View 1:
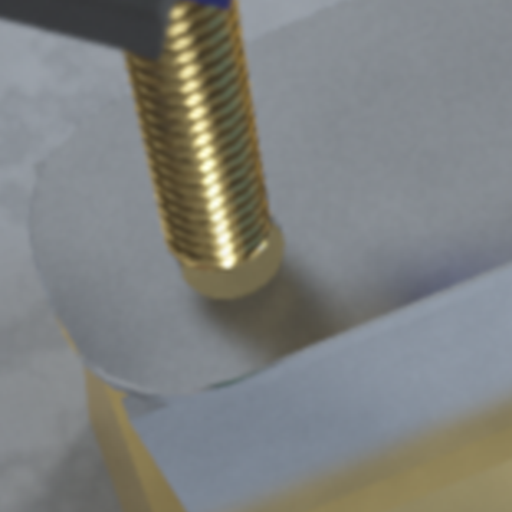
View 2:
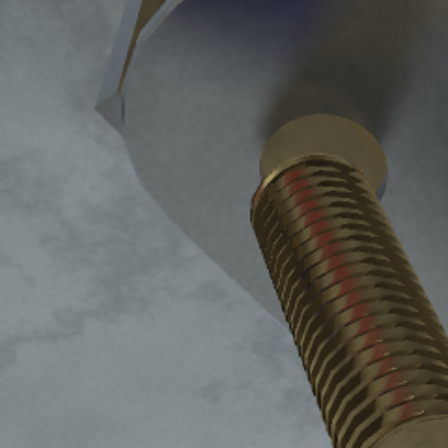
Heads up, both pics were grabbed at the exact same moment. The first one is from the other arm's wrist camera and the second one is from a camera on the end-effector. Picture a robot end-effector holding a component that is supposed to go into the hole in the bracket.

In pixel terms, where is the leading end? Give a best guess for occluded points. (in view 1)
[217, 231]
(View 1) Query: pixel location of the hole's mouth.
[229, 248]
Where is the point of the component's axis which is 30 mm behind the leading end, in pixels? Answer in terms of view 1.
[180, 32]
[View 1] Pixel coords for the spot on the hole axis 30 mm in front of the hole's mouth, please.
[170, 111]
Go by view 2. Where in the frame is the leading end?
[312, 208]
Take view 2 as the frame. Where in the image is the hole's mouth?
[324, 172]
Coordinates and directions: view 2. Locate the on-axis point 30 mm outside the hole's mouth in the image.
[320, 349]
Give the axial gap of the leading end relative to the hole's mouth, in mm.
6.3 mm
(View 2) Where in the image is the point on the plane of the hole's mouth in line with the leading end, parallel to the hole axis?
[313, 175]
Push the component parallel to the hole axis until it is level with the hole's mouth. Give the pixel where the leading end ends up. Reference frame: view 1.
[229, 257]
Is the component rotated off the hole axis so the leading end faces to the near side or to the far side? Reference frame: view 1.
Near side
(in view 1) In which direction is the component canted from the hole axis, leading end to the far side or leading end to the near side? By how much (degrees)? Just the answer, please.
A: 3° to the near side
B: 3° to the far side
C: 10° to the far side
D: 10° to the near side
D
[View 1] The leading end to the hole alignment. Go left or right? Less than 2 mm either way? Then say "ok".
ok
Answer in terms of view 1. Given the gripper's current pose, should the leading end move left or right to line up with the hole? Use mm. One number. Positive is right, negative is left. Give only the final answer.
0.4
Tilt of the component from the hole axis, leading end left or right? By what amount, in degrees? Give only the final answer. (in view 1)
Left, 8°
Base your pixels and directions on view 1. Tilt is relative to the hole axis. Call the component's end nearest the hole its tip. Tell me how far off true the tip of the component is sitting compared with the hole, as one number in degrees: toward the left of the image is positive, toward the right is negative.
8°
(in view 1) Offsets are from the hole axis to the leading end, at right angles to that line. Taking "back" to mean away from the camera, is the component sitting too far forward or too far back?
too far forward
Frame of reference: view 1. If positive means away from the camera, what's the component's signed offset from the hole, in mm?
-1.0 mm
